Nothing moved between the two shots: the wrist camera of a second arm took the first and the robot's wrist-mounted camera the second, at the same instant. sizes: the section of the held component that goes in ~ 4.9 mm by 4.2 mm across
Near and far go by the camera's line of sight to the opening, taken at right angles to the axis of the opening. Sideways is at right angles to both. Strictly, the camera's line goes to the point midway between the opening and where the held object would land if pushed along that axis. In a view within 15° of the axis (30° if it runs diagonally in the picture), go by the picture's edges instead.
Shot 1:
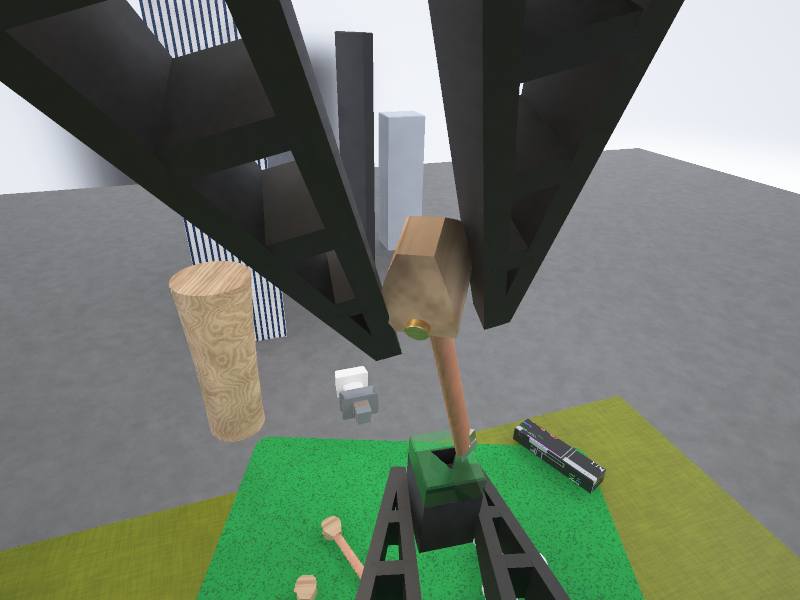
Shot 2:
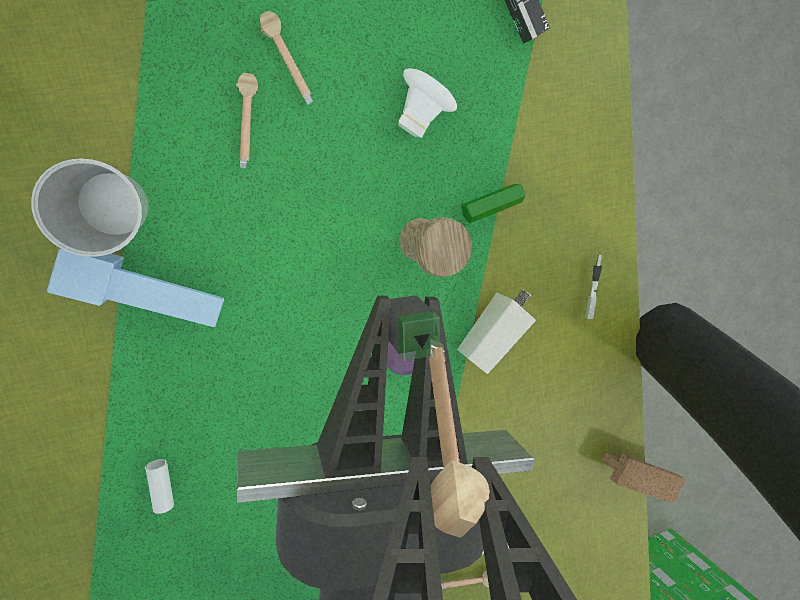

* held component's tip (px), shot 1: (464, 449)
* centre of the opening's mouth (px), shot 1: (446, 455)
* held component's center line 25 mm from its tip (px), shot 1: (453, 395)
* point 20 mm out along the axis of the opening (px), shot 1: (456, 388)
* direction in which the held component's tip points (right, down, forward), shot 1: [0.18, 0.63, 0.76]
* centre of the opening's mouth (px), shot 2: (422, 339)
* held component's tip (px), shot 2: (434, 344)
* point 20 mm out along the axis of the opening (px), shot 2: (445, 366)
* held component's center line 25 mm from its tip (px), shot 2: (442, 398)
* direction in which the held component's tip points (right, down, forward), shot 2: [-0.02, -0.53, 0.85]
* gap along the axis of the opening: 0.2 cm
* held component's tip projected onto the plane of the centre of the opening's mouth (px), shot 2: (431, 341)
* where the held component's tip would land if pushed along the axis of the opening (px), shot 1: (463, 457)
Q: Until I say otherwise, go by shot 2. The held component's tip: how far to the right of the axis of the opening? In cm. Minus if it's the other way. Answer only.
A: 0.2
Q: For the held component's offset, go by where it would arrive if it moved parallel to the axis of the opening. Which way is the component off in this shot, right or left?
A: It's off to the right.
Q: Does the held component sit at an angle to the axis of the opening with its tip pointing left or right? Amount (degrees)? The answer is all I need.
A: 21° right
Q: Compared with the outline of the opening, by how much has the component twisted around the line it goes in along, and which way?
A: Clockwise, 29°.
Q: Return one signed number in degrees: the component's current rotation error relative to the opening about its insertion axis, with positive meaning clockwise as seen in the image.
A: 29
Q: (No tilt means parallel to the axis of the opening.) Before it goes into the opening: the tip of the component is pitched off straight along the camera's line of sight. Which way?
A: Toward the lens
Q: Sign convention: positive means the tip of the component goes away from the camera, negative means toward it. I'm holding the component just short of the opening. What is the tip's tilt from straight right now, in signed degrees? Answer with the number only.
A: -2
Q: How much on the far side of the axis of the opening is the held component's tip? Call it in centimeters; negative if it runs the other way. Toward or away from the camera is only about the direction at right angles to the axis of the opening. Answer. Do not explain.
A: 0.3
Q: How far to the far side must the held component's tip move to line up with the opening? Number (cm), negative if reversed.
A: -0.3
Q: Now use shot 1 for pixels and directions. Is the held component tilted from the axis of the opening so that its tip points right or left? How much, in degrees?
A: 8° right
